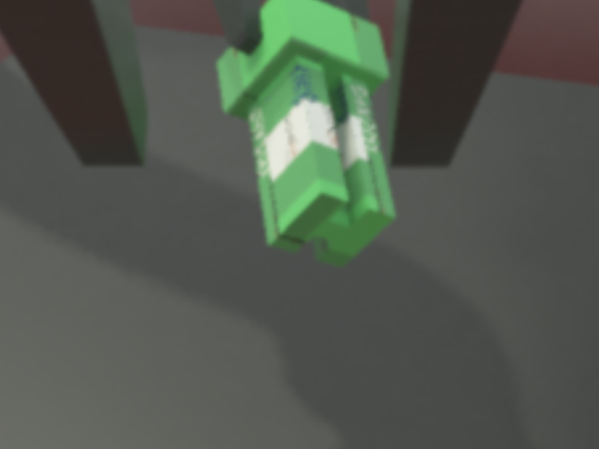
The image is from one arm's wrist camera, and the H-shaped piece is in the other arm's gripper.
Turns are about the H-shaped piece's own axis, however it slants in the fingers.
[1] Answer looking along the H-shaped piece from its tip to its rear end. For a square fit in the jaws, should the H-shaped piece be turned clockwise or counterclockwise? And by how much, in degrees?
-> 4° clockwise
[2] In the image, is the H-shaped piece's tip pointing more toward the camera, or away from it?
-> Toward
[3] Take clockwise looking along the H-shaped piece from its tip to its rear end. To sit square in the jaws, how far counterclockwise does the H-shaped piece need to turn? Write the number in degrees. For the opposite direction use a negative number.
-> -4
